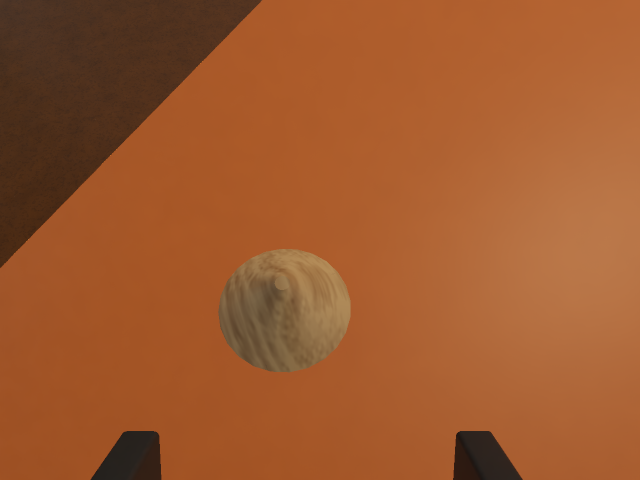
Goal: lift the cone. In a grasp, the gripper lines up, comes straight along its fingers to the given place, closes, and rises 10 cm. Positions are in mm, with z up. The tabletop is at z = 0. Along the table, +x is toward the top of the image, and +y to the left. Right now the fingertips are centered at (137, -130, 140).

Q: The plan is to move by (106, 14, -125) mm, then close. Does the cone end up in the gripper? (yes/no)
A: no

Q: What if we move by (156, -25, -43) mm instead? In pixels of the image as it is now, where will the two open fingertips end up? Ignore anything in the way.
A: (304, 87) and (431, 89)

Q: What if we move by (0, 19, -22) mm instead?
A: (106, 475) and (349, 474)
